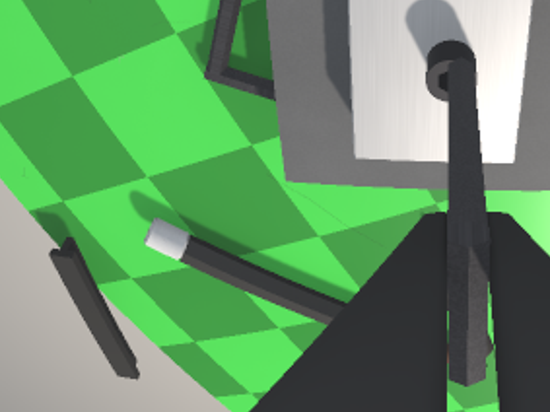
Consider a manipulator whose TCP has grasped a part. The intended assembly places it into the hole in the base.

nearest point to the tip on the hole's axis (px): [451, 90]
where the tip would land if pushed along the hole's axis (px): [460, 61]
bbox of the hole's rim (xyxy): [438, 69, 464, 93]
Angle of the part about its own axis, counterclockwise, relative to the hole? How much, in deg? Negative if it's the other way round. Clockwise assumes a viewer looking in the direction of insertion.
2
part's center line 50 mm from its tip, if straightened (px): [467, 252]
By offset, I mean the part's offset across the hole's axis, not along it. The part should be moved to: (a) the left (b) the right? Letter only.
a
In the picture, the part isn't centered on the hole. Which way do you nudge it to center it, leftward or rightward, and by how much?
Leftward, 2.0 mm
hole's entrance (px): [451, 81]
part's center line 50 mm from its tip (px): [466, 199]
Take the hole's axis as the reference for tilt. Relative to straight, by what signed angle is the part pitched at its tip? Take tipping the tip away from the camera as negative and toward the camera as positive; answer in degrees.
-12°
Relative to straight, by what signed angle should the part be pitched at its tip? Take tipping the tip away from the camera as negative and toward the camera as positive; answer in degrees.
+12°
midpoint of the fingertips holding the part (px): [466, 222]
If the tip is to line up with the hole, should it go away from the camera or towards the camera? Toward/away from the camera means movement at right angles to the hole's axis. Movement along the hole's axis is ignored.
away
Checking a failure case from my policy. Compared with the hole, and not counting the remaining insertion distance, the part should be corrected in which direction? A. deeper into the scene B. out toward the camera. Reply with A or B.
A
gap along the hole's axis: 3.3 mm
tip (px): [460, 69]
